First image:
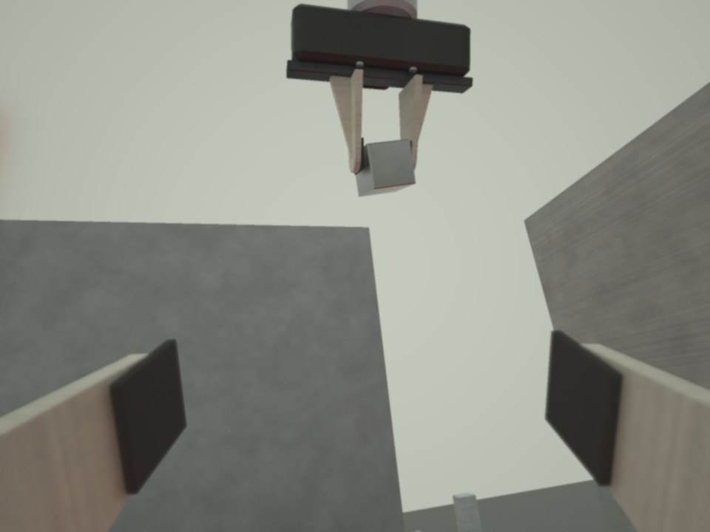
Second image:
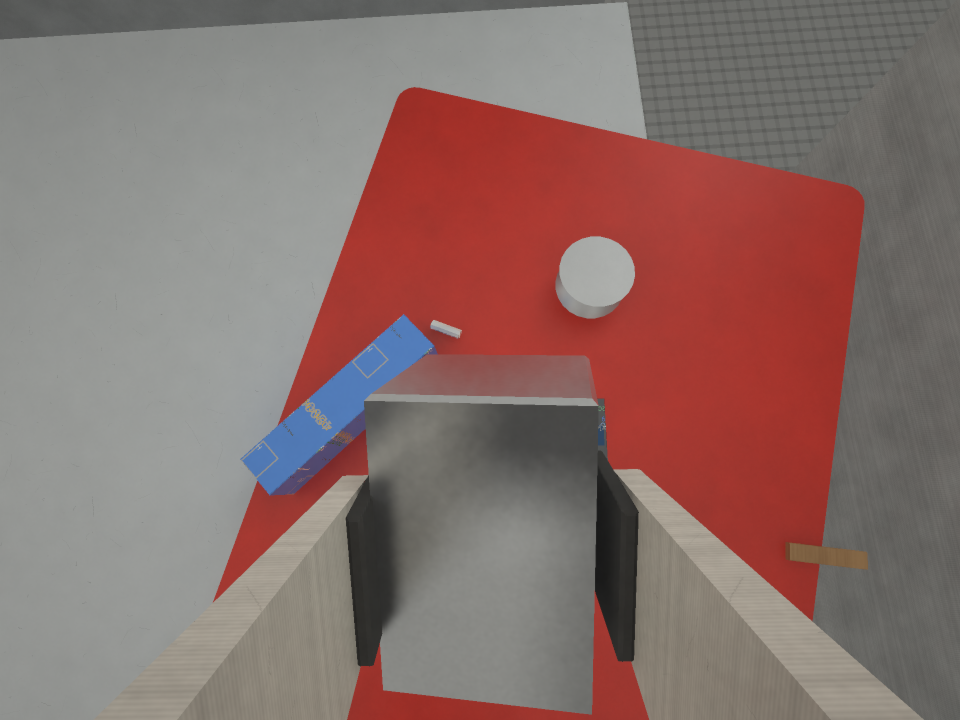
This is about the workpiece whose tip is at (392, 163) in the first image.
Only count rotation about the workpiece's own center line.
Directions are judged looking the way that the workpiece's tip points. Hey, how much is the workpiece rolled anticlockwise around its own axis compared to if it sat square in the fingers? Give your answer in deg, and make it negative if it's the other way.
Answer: -9

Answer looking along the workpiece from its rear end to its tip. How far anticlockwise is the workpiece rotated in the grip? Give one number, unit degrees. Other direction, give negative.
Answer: -9

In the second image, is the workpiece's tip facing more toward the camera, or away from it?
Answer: Away
